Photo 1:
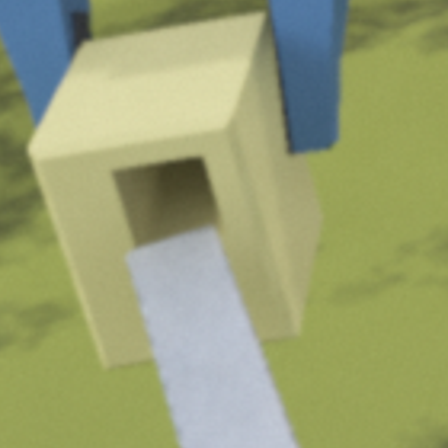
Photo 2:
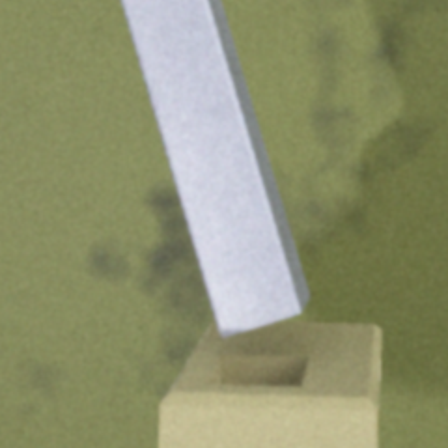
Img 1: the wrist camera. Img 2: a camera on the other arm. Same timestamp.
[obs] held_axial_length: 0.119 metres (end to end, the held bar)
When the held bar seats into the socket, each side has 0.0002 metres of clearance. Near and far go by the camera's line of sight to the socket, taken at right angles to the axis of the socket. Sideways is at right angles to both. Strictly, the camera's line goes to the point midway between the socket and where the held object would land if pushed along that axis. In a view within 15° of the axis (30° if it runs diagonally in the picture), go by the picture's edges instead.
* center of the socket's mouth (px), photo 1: [169, 202]
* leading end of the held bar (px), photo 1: [181, 275]
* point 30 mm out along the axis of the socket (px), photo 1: [112, 360]
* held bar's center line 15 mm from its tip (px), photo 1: [205, 348]
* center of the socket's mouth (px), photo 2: [259, 370]
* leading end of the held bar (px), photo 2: [266, 316]
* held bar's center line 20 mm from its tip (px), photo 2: [218, 155]
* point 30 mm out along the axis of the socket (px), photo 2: [268, 105]
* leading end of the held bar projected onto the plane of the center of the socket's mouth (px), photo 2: [265, 351]
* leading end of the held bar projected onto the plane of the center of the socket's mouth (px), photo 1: [187, 255]
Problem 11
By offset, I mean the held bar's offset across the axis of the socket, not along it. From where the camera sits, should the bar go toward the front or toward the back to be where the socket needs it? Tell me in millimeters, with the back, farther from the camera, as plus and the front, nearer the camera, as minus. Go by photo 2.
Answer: -7.0 mm
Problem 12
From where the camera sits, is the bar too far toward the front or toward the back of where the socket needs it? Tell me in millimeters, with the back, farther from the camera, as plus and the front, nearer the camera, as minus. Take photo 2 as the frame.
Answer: +7.0 mm
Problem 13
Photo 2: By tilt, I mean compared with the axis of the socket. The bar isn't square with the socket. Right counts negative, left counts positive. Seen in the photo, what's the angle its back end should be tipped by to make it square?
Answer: -18.6°
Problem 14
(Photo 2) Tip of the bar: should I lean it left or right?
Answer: Left.
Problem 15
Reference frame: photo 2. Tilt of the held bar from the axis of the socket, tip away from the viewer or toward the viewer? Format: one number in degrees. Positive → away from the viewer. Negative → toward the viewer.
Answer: -5.3
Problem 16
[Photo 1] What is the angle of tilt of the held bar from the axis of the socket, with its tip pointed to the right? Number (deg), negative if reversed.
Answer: -17.9
